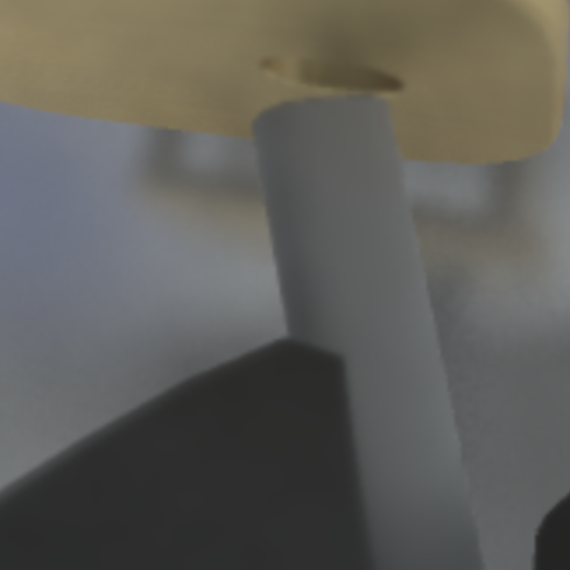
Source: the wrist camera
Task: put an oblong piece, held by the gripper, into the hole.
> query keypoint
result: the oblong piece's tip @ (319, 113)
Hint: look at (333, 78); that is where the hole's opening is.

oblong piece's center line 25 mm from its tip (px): (405, 547)
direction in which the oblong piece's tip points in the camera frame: [-0.20, -0.96, 0.20]
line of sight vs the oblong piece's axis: 72°
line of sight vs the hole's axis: 74°
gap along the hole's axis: 2.4 mm
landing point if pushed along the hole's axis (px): (327, 73)
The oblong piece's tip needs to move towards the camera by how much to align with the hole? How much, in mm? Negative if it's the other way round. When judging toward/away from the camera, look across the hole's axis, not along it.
-0.8
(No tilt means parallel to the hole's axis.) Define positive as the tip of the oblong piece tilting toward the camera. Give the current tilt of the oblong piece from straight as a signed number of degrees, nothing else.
-6
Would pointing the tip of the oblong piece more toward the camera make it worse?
No
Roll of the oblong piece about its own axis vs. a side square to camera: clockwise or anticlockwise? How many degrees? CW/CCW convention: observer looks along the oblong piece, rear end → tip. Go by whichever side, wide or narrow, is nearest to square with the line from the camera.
clockwise, 18°
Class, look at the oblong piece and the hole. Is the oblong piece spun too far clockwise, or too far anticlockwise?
clockwise
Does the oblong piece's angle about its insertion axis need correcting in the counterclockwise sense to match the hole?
Yes.
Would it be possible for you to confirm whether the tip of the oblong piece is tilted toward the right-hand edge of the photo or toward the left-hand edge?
It is tilted toward the left-hand edge.
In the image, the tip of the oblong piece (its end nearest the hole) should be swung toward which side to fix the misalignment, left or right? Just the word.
right
